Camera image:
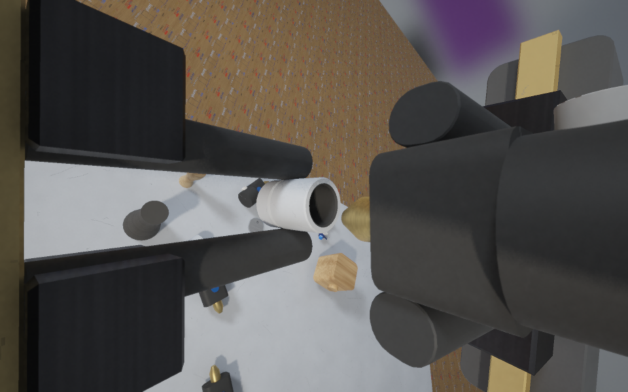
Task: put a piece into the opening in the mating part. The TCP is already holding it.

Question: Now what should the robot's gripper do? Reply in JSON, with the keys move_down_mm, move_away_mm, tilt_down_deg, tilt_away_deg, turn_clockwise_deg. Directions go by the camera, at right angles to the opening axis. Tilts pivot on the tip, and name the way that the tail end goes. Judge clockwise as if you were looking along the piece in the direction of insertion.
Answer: {"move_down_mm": -3.1, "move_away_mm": 4.0, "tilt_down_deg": 1, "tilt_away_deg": 10, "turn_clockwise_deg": 0}

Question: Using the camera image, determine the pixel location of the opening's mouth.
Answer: (324, 205)

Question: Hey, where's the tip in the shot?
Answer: (347, 217)

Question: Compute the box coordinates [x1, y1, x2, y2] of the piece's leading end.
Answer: [341, 208, 354, 227]

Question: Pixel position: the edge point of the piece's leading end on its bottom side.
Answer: (347, 227)

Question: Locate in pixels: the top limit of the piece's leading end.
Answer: (348, 208)

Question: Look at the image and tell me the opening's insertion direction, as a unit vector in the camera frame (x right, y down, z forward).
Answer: [-0.73, 0.00, 0.68]

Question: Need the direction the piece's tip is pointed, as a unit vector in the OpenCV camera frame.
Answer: [-0.60, 0.03, 0.80]

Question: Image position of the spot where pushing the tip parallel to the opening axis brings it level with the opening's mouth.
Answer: (314, 215)
